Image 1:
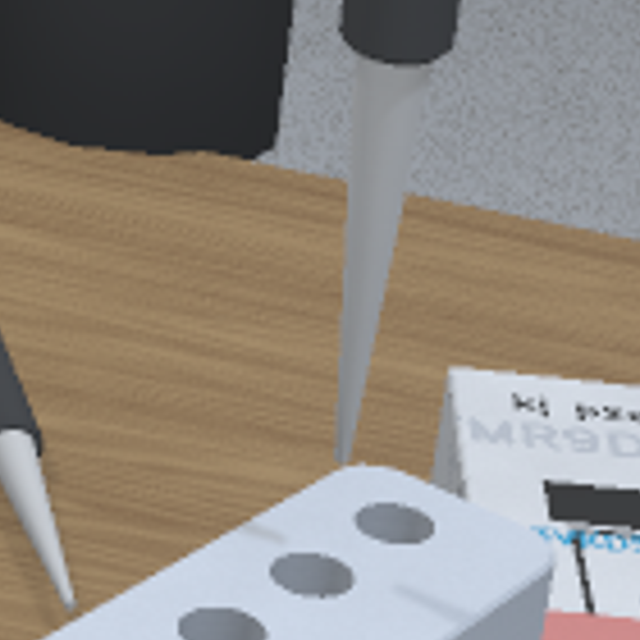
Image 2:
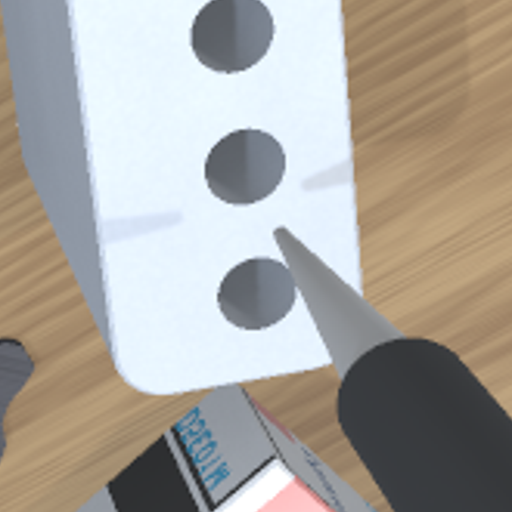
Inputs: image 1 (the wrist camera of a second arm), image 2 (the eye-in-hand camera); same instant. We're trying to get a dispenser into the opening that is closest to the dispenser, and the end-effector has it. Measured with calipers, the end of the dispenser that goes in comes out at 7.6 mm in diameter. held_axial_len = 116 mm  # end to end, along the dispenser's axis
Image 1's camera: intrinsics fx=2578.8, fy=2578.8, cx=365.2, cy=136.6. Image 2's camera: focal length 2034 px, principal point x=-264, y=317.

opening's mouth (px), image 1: x=312, y=574
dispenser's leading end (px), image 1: x=341, y=459
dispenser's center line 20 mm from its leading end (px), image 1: x=363, y=290
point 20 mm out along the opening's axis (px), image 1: x=336, y=401
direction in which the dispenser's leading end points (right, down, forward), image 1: [-0.11, 0.89, 0.44]
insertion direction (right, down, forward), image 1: [-0.13, 0.93, 0.35]
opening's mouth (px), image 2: x=245, y=167
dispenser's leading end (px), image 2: x=280, y=233
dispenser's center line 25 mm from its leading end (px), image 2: x=338, y=311
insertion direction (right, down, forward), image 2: [-0.02, -0.40, 0.92]
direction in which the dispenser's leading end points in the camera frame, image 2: [0.04, -0.33, 0.94]
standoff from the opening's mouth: 0.0121 m
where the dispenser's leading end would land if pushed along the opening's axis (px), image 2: x=251, y=193
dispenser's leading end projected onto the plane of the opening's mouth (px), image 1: x=327, y=562
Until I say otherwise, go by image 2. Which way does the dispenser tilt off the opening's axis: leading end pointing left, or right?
right
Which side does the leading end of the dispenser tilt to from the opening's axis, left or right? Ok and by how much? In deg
right, 3 degrees
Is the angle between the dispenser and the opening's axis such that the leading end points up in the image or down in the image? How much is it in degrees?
down, 5 degrees
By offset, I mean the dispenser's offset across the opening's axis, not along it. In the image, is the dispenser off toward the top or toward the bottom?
Bottom
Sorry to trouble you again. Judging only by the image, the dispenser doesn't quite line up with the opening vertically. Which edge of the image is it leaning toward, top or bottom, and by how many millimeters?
Bottom, 3.0 mm
